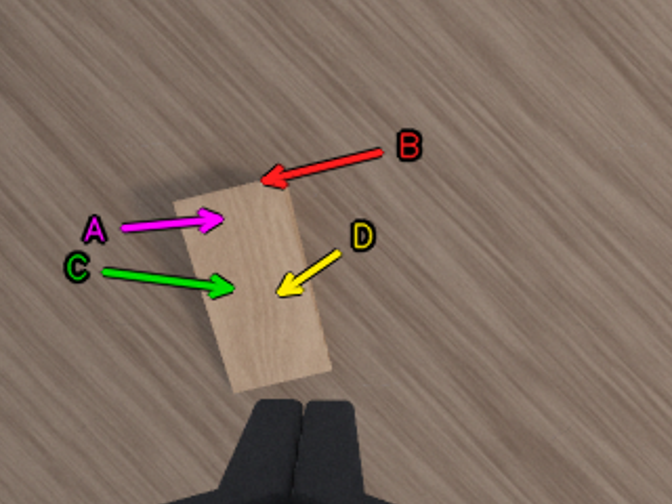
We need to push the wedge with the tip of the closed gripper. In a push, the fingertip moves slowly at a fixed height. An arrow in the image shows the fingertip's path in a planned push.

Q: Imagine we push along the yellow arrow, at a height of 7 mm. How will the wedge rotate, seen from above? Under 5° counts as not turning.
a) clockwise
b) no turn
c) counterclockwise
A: a
